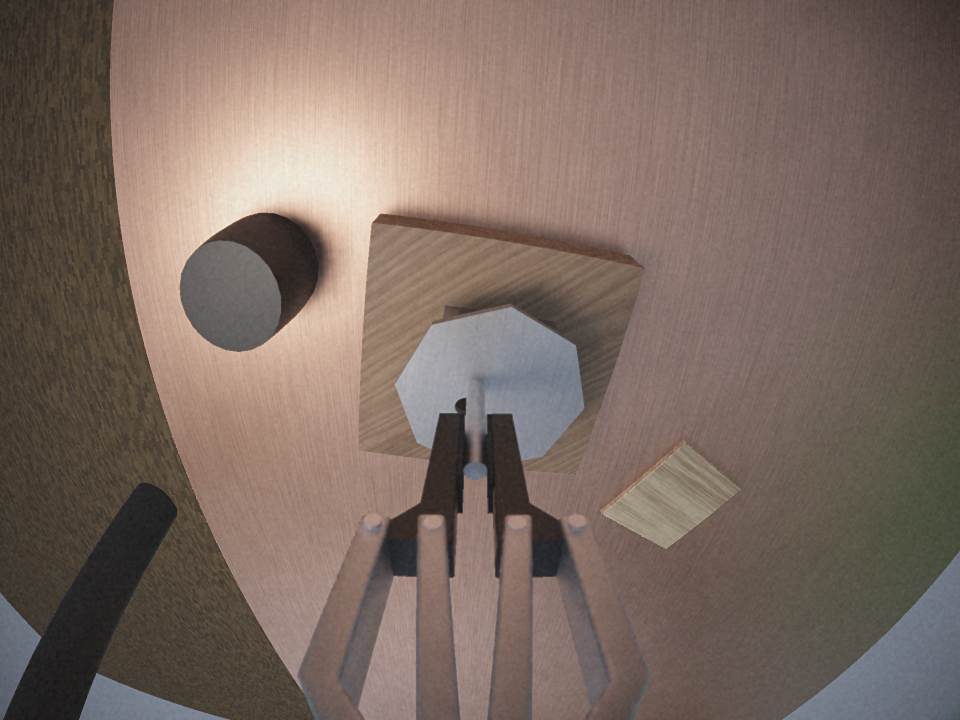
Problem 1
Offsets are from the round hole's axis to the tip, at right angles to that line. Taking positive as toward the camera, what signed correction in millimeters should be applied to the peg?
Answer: -11.6 mm
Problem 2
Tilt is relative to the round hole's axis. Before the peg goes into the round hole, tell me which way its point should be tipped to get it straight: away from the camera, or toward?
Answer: Toward
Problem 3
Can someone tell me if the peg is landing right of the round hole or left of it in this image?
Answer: It's landing right of it.
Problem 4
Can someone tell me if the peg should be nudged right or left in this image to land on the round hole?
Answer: It should be nudged left.
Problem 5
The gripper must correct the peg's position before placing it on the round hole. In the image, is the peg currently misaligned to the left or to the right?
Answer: To the right
